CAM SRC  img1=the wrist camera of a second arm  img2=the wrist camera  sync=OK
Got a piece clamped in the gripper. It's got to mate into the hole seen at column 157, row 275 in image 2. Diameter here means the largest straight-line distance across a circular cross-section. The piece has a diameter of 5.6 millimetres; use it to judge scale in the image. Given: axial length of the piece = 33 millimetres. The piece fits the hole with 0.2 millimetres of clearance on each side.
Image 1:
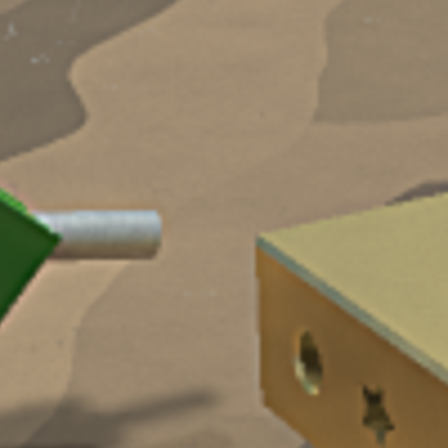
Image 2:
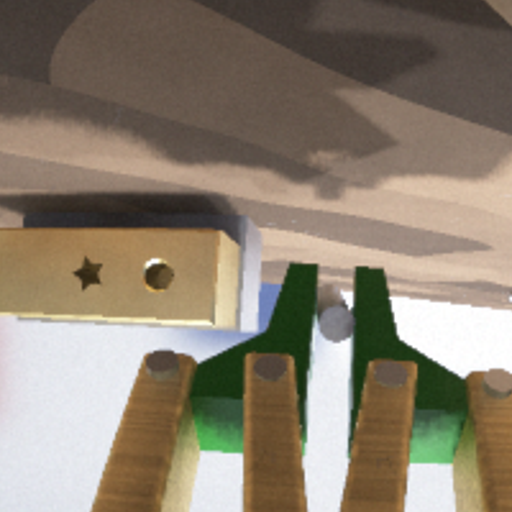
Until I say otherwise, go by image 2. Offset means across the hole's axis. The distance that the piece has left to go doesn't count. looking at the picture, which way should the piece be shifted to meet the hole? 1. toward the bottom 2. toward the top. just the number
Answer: 2

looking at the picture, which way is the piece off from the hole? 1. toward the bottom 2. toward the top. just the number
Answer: 1

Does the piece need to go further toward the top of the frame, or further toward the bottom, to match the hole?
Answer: Further toward the top

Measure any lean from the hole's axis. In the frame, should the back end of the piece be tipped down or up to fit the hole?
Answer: up

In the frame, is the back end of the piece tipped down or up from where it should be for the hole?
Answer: down

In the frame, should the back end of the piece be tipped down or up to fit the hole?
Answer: up

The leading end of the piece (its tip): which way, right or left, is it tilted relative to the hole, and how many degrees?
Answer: Left, 3°

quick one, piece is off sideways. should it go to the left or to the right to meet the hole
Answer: to the left
